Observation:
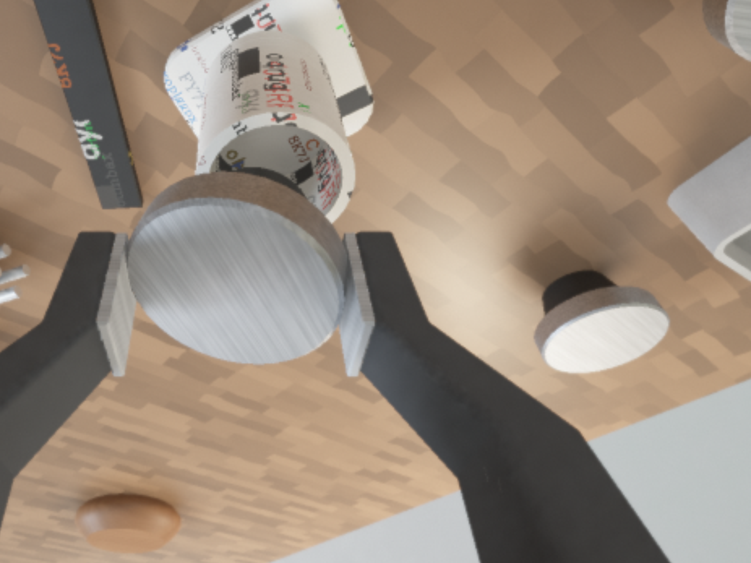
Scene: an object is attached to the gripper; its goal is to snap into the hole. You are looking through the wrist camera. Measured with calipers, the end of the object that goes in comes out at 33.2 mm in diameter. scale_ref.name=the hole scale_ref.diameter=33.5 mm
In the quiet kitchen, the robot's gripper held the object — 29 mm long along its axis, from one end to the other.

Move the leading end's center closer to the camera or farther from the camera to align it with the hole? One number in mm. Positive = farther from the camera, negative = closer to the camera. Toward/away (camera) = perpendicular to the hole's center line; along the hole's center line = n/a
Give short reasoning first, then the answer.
Leading end at x=258, y=213, hole at x=274, y=186
Gap along the axis ≈ 6.6 mm
Pushed straight in, it lands at x=257, y=197
Its miss has a component of 9.6 px farther from the camera
Scale that way ≈ 3.26 px/mm
Offset = 9.6 / 3.26 = 2.9 mm
Answer: -2.9
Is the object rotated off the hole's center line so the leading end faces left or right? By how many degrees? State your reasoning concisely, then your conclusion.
Leading end at x=258, y=213
20 mm back along its center line: x=239, y=267
If it were straight, that would be at x=261, y=271
The difference has a component of 21.3 px left
At about 4.58 px/mm, that's 21.3 / 4.58 = 4.7 mm
Its rear end leans asin(4.7 / 20) = 14° that way, so its leading end points right
Answer: right, 14 degrees
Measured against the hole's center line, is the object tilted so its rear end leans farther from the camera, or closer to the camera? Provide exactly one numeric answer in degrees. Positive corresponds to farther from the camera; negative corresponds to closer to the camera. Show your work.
Leading end at x=258, y=213
20 mm back along its center line: x=239, y=267
If it were straight, that would be at x=261, y=271
The difference has a component of 4.0 px closer to the camera
At about 3.25 px/mm, that's 4.0 / 3.25 = 1.2 mm
Its rear end leans asin(1.2 / 20) = 3° that way, so its leading end points farther from the camera
Answer: -3
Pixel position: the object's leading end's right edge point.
x=311, y=217
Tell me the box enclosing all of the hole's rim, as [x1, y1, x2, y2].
[207, 125, 342, 236]
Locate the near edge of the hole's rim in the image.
x=271, y=125
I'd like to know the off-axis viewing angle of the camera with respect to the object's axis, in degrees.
38 degrees
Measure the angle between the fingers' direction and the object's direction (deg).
14 degrees
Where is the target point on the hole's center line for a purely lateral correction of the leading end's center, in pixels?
x=276, y=202
